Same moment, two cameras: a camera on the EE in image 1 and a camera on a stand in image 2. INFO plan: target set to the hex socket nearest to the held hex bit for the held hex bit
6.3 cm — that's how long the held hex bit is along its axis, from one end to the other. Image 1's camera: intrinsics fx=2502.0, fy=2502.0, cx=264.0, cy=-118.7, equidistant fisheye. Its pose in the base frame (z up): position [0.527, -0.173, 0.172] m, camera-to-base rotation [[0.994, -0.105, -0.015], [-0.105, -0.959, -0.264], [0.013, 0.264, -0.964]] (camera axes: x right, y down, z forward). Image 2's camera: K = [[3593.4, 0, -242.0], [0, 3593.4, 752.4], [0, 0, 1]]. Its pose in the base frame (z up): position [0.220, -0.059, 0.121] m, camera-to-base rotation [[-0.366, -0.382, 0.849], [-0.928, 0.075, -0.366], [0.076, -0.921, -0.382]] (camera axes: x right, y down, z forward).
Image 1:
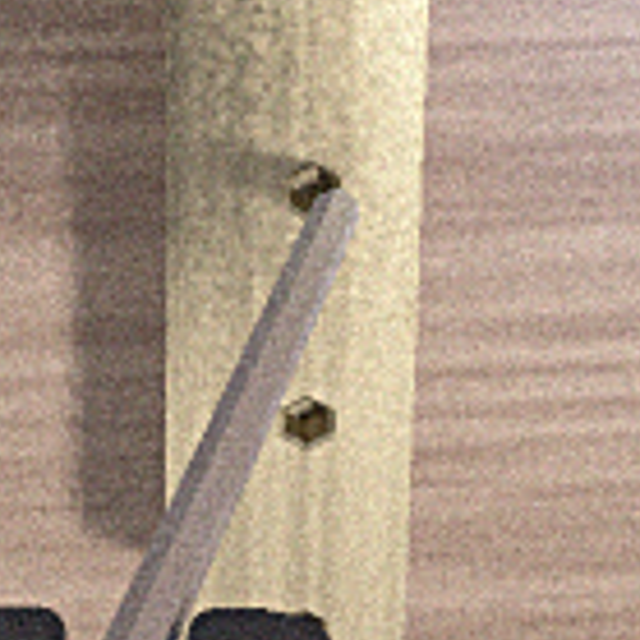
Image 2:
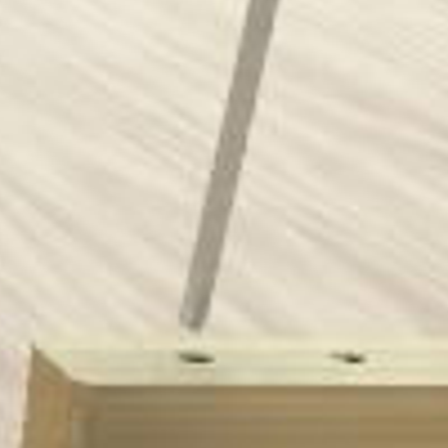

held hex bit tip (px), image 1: [338, 208]
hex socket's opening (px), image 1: [312, 192]
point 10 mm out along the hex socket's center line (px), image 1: [317, 256]
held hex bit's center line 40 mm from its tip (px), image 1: [196, 519]
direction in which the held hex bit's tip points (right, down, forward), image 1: [0.20, -0.26, 0.95]
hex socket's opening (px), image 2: [195, 357]
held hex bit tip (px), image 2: [191, 324]
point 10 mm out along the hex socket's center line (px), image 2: [207, 260]
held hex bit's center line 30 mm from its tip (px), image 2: [253, 47]
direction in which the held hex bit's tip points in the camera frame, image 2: [-0.13, 0.82, 0.56]
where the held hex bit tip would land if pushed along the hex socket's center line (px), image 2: [188, 352]
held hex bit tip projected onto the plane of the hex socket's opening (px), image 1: [336, 190]
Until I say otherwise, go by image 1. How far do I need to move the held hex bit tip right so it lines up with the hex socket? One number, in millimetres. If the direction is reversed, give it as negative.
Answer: -2
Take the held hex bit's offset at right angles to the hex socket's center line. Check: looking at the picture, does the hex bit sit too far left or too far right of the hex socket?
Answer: Too far right
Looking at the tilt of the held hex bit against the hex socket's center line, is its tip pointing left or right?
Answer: right
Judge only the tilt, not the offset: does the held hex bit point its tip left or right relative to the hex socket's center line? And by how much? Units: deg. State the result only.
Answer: right, 12°
